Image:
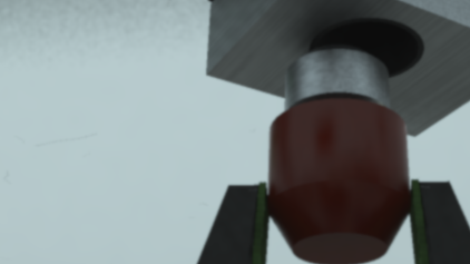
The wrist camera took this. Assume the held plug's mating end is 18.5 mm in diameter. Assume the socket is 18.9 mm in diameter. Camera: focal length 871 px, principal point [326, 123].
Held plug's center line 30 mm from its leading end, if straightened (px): [339, 219]
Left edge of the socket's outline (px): [314, 52]
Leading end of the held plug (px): [336, 64]

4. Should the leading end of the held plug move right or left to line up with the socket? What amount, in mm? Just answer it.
Right, 5 mm
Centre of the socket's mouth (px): [366, 51]
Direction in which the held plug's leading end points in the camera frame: [-0.01, -0.88, 0.48]
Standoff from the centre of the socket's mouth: 2 mm

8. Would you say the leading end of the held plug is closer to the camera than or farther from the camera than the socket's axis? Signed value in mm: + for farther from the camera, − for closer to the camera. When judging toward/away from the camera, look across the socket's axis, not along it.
0

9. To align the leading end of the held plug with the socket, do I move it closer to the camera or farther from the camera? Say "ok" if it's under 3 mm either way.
ok
